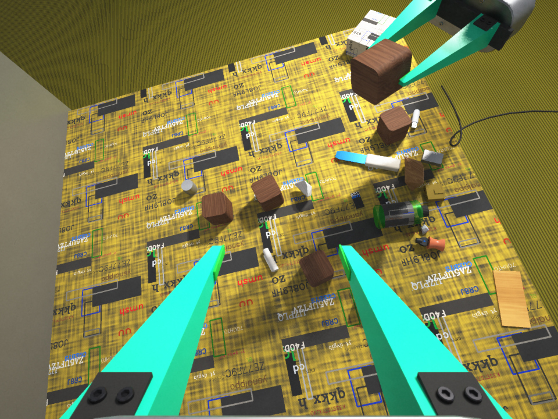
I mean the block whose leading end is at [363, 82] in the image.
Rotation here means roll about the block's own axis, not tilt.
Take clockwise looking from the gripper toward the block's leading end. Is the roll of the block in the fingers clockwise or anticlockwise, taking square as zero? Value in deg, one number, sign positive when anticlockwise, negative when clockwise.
-13
